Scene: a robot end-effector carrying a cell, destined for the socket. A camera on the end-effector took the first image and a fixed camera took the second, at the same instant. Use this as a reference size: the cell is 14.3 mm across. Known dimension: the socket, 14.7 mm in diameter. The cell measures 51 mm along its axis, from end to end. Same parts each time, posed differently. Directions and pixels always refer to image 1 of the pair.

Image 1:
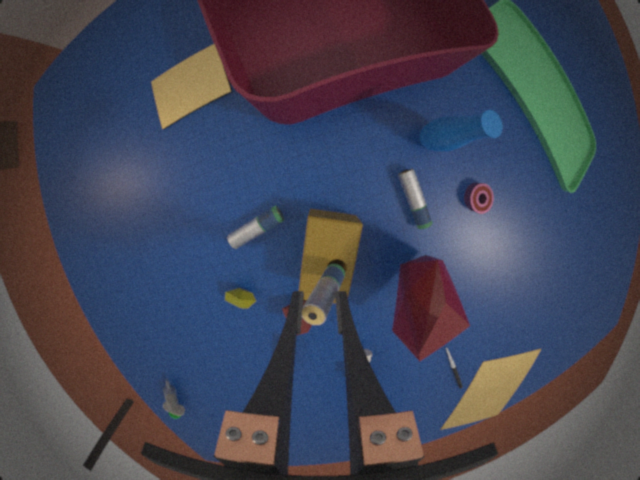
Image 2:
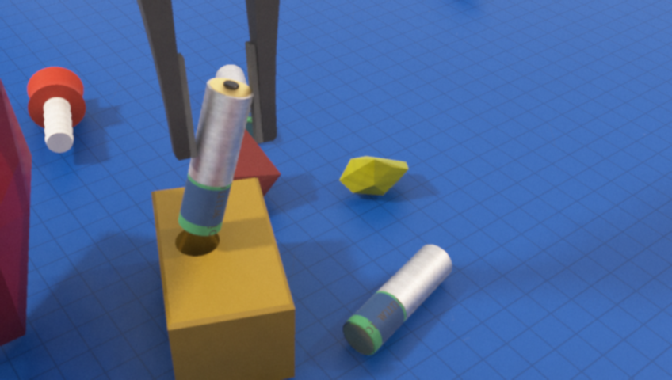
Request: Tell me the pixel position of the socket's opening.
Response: (336,268)
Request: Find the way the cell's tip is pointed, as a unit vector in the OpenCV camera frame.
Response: [0.29, -0.35, 0.89]
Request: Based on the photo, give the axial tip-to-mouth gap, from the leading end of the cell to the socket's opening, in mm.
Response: 6

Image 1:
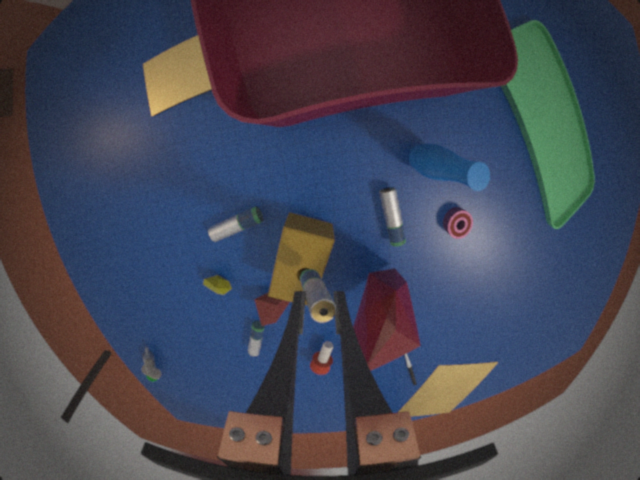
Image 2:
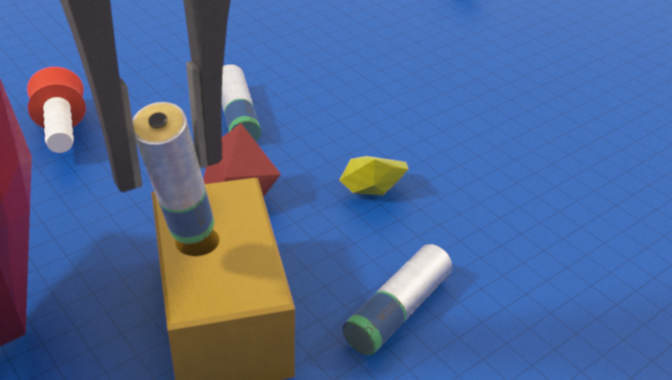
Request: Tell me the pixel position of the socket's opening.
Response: (305,275)
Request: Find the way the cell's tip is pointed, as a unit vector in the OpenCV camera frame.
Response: [-0.18, -0.22, 0.96]
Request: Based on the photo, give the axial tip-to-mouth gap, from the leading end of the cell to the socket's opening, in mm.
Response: 16
